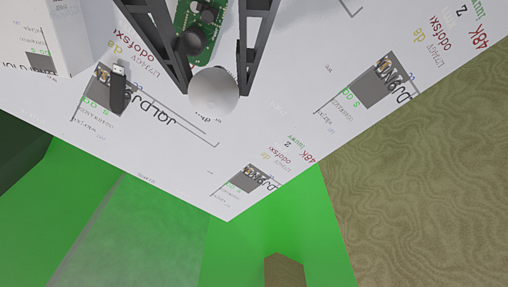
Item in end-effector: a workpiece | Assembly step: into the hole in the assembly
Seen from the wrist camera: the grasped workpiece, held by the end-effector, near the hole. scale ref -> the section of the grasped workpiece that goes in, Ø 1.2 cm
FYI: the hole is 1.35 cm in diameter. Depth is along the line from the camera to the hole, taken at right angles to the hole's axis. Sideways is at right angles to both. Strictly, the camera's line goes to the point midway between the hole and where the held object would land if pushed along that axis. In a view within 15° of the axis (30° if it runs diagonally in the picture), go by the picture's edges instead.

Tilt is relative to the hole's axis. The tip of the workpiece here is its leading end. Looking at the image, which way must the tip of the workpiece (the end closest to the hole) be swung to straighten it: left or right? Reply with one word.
right
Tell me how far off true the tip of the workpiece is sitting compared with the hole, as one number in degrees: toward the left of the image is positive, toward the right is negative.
2°
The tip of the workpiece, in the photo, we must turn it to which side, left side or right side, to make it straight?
right
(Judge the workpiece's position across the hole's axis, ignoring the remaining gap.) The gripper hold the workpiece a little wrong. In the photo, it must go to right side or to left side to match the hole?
Left side
